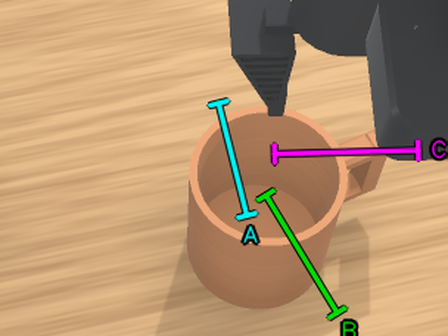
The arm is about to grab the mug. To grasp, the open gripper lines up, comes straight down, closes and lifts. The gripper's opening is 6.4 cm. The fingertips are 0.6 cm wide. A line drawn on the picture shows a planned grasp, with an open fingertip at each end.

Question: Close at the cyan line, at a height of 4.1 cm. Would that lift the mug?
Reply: Yes
